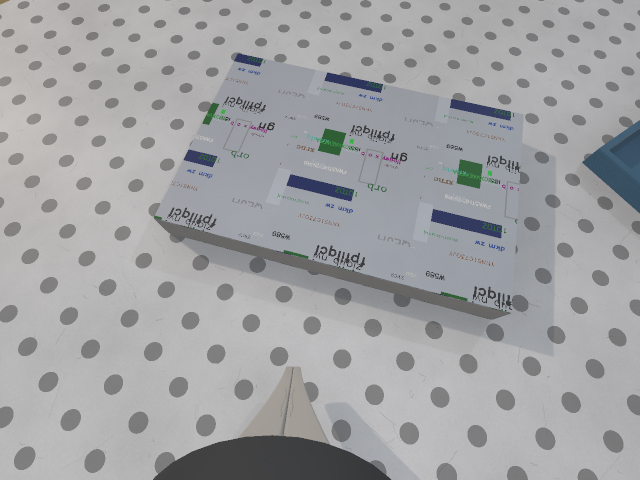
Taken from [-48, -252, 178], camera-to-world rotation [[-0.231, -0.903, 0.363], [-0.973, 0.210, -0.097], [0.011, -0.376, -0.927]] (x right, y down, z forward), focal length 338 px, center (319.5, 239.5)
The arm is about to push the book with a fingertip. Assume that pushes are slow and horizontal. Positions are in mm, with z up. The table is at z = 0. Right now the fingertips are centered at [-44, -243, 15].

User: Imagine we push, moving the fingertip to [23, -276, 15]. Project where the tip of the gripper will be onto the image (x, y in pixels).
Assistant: [330, 224]

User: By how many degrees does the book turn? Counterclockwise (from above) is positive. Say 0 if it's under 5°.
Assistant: 0
